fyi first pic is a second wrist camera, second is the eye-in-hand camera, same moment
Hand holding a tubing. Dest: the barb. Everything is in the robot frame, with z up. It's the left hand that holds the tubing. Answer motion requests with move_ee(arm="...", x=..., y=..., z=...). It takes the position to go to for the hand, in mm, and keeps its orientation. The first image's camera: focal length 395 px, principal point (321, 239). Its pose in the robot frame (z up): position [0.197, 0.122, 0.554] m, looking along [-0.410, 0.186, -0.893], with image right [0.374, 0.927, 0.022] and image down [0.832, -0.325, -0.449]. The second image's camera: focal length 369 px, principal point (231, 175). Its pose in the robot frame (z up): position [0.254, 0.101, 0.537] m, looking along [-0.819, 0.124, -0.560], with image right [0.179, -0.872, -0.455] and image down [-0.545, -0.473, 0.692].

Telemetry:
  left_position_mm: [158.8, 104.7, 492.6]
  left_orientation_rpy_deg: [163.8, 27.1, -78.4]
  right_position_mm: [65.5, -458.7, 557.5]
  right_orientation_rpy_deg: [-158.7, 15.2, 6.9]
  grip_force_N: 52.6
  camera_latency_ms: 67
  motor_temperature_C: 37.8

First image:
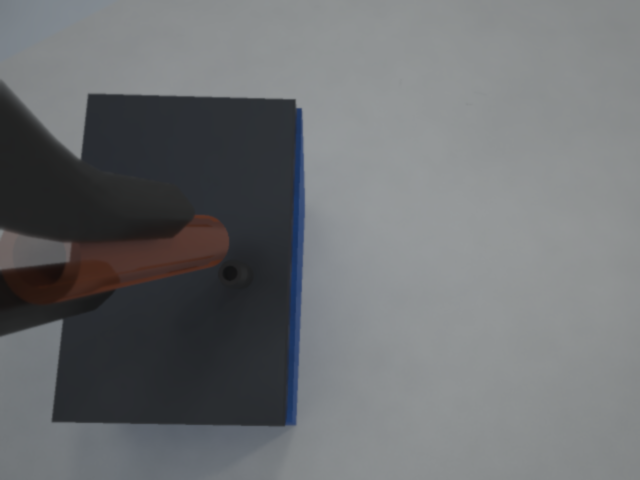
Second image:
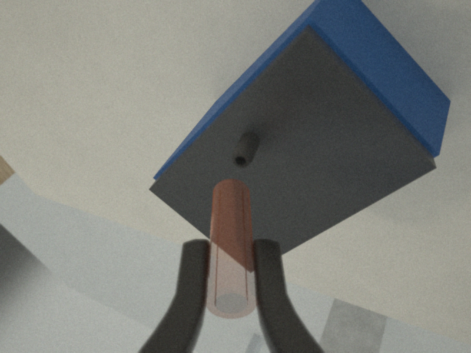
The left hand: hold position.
move_ee(arm="left", x=158.8, y=104.7, z=492.6)

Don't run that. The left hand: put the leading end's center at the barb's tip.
move_ee(arm="left", x=164.1, y=107.3, z=482.8)
